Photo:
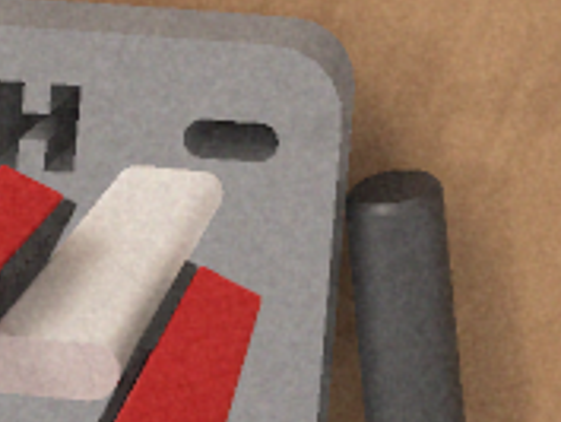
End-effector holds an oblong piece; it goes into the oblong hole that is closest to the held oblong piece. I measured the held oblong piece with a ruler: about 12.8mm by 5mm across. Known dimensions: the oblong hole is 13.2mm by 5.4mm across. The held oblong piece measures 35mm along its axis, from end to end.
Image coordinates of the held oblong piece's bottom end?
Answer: (169, 189)
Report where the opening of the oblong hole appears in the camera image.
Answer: (230, 140)
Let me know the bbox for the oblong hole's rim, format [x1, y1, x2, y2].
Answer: [183, 119, 278, 162]
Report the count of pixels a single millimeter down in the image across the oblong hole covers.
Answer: 7.3
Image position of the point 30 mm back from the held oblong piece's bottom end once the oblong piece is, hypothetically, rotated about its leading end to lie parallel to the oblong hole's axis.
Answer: (75, 322)
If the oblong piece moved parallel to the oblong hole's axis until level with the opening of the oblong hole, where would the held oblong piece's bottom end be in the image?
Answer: (212, 129)
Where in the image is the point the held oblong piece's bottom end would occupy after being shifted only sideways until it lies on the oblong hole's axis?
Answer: (191, 202)
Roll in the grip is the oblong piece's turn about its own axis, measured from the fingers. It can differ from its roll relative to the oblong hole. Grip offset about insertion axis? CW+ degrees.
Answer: -22°
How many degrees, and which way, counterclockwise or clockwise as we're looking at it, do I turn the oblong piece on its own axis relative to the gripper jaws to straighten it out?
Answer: 22 degrees clockwise
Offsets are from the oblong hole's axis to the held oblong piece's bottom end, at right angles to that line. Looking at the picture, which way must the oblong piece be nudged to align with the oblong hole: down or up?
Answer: Down
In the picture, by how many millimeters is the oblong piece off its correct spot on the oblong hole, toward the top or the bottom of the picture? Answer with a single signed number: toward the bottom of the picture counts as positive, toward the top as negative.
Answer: -1.5 mm
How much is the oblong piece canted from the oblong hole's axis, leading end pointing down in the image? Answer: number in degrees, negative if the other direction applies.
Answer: -2
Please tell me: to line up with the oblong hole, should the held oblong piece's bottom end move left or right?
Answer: Right
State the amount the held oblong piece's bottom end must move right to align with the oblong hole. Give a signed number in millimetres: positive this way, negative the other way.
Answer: 2.6
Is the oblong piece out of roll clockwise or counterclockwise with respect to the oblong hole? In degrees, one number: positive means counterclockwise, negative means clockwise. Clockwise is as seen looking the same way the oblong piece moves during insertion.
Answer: -1
